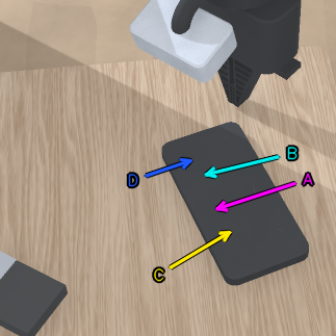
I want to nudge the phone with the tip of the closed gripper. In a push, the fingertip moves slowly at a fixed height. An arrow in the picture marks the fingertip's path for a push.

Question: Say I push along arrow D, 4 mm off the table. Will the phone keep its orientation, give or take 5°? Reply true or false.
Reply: false
